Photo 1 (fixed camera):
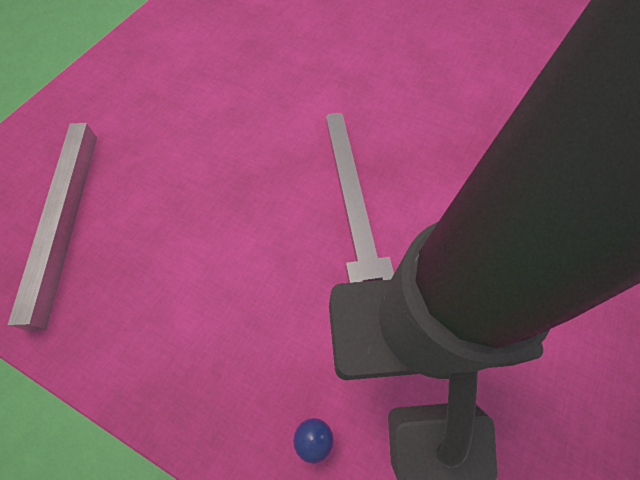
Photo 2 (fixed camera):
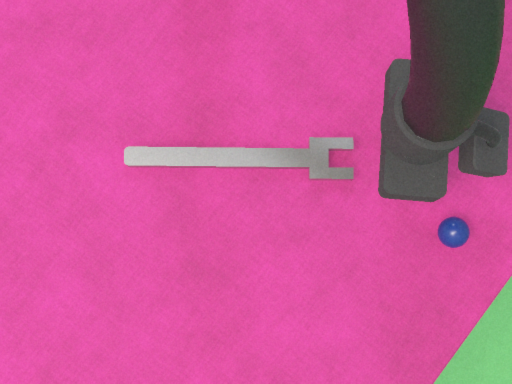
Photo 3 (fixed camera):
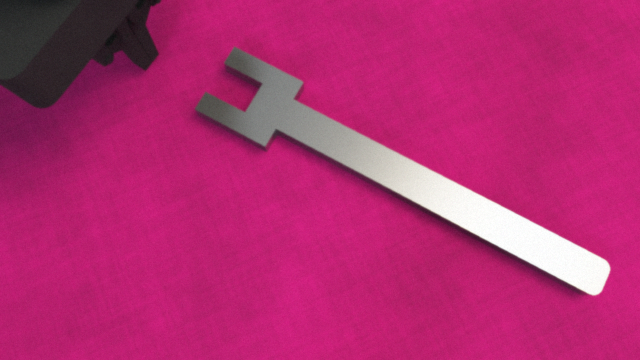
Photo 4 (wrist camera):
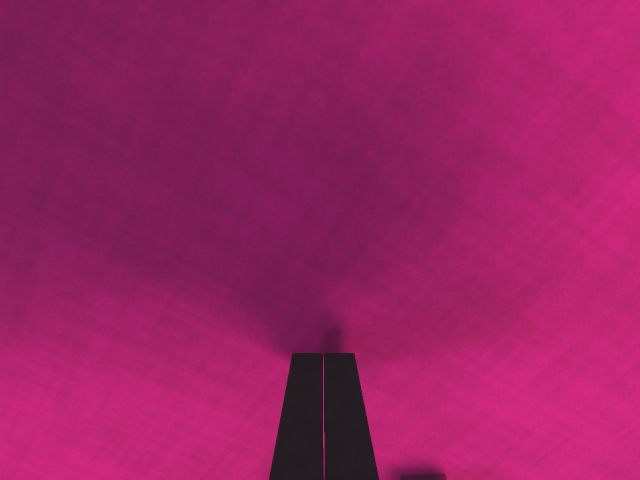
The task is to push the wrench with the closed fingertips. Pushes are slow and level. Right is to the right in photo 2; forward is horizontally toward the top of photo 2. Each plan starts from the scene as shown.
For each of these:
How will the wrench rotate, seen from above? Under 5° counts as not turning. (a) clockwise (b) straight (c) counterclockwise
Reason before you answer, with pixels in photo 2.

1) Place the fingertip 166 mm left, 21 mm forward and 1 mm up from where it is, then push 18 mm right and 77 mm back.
Center of mass: (249, 158)
Path: (234, 132) to (251, 205)
Looking along the push, its line passes 9 mm right of the center of mass.
Pushing on the right turns it counterclockwise.
Answer: c

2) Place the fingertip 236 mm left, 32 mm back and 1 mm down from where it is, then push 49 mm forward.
Center of mass: (249, 158)
Path: (167, 183) to (168, 136)
Looking along the push, its line passes 85 mm left of the center of mass.
Pushing on the left turns it clockwise.
Answer: a

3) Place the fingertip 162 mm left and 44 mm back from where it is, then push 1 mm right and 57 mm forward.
Center of mass: (249, 158)
Path: (238, 194) to (239, 140)
Looking along the push, its line passes 11 mm left of the center of mass.
Pushing on the left turns it clockwise.
Answer: a

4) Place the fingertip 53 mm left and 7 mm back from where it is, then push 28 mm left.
Center of mass: (249, 158)
Path: (343, 159) to (316, 159)
The line of the push goes through the center of mass.
That leaves almost no lever to turn it.
Answer: b

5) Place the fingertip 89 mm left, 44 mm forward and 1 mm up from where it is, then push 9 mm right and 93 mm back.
Center of mass: (249, 158)
Path: (308, 111) to (317, 199)
Looking along the push, its line passes 66 mm left of the center of mass.
Pushing on the left turns it clockwise.
Answer: a

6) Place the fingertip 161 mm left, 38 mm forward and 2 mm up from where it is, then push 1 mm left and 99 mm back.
Center of mass: (249, 158)
Path: (239, 116) to (238, 210)
Looking along the push, its line passes 11 mm right of the center of mass.
Pushing on the right turns it counterclockwise.
Answer: c

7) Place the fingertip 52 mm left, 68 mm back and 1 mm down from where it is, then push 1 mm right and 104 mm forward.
Center of mass: (249, 158)
Path: (345, 217) to (344, 118)
Looking along the push, its line passes 99 mm right of the center of mass.
Pushing on the right turns it counterclockwise.
Answer: c

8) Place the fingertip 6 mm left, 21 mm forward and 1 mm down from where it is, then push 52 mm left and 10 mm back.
Center of mass: (249, 158)
Path: (387, 133) to (337, 142)
The line of the push goes through the center of mass.
That leaves almost no lever to turn it.
Answer: b
